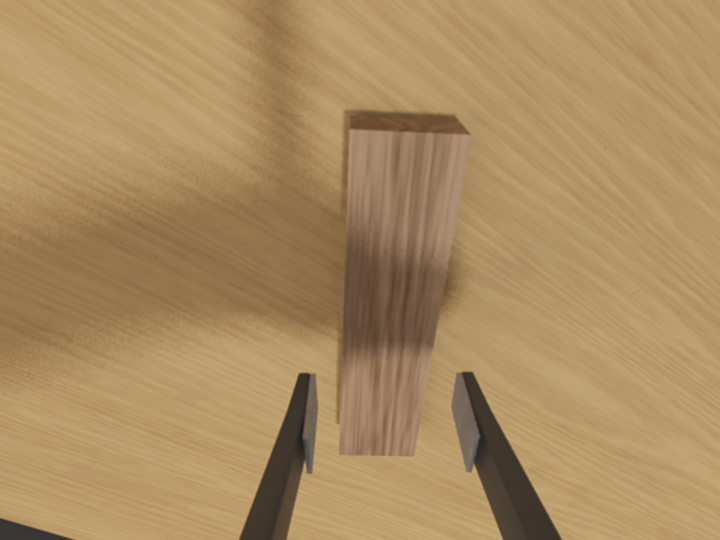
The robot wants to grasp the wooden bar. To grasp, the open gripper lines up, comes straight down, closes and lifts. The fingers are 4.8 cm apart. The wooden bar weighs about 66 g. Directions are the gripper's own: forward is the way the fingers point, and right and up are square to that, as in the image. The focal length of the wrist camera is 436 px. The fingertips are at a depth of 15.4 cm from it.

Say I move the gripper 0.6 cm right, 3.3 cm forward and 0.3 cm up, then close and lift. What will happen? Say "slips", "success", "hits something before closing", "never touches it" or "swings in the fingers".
success

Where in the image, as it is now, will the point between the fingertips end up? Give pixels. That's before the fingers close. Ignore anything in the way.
(395, 325)

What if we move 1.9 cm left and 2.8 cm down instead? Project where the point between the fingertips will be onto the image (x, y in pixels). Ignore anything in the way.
(333, 440)

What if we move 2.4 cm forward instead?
(381, 344)

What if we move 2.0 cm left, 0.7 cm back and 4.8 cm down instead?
(332, 489)
